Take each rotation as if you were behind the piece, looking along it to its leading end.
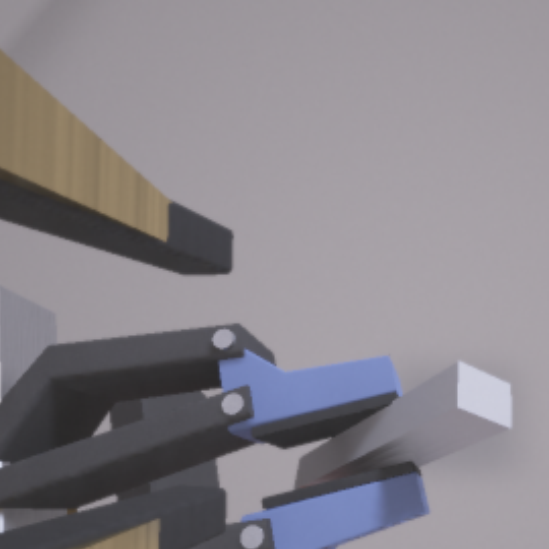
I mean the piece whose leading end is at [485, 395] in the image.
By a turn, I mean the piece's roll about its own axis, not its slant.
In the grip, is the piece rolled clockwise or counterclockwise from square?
Counterclockwise
